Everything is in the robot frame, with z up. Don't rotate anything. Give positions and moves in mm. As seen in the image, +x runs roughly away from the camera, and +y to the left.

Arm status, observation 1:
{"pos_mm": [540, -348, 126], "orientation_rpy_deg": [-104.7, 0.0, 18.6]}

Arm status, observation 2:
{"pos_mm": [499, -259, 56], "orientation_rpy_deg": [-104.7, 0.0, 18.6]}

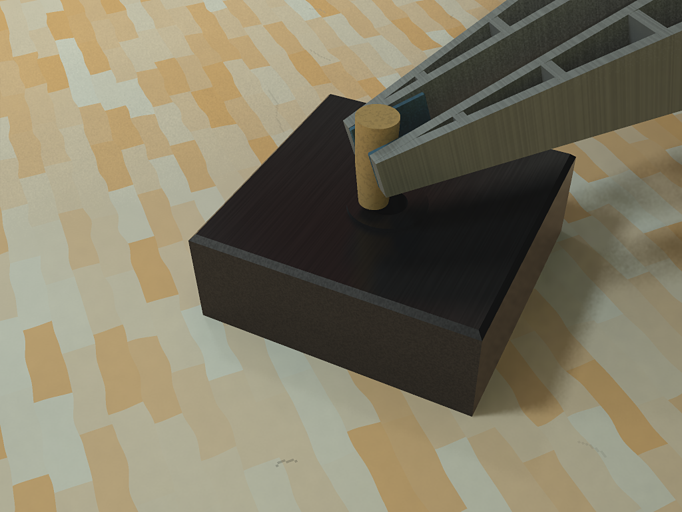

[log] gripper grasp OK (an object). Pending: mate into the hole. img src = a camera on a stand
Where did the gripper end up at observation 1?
[540, -348, 126]
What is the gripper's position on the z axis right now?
56 mm
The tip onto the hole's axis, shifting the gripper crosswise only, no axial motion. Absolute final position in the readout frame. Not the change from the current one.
[501, -264, 56]
